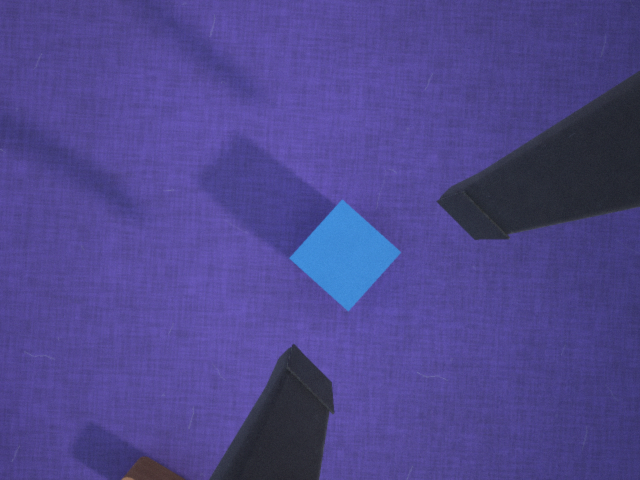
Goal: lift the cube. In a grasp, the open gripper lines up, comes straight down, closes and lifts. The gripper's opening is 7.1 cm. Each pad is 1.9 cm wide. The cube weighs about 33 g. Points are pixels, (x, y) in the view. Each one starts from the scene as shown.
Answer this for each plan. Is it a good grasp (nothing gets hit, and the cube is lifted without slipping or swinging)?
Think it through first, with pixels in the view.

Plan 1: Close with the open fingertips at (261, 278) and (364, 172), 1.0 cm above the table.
Way in: clear.
The fingers overlap it by 2.3 cm from their tips.
Width at the pads: 3.2 cm
Once gripped, the pads press on it head-on.
Weight: about 33 g
Center of mass: (342, 254), 1.5 cm horizontally from the middle of where it's gripped
The pads can hold that.
Answer: Yes

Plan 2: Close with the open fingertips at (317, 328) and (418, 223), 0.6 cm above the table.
Way in: clear.
The fingers overlap it by 2.7 cm from their tips.
Width at the pads: 3.3 cm
Once gripped, the pads press on it head-on.
Weight: about 33 g
Center of mass: (342, 254), 1.4 cm horizontally from the middle of where it's gripped
The pads can hold that.
Answer: Yes

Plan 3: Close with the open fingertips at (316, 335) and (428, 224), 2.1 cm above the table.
Way in: clear.
The fingers overlap it by 1.2 cm from their tips.
Width at the pads: 3.3 cm
Once gripped, the pads press on it head-on.
Weight: about 33 g
Center of mass: (342, 254), 1.4 cm horizontally from the middle of where it's gripped
The pads can hold that.
Answer: Yes

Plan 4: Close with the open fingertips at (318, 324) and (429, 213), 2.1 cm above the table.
Way in: clear.
The fingers overlap it by 1.2 cm from their tips.
Width at the pads: 3.3 cm
Once gripped, the pads press on it head-on.
Weight: about 33 g
Center of mass: (342, 254), 1.3 cm horizontally from the middle of where it's gripped
The pads can hold that.
Answer: Yes

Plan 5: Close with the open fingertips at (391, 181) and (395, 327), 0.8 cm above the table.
Way in: clear.
The fingers overlap it by 2.5 cm from their tips.
They meet a corner or a slope.
That's too steep for friction to hold.
Answer: No

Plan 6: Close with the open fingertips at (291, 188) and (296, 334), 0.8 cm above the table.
Way in: clear.
The fingers overlap it by 2.5 cm from their tips.
They meet a corner or a slope.
That's too steep for friction to hold.
Answer: No

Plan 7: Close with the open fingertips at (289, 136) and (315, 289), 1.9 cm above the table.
Way in: a finger hits the cube at (337, 291).
Answer: No

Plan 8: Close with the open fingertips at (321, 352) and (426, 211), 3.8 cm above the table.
Way in: clear.
Between the pads: nothing. They close 0.5 cm short of it.
Answer: No
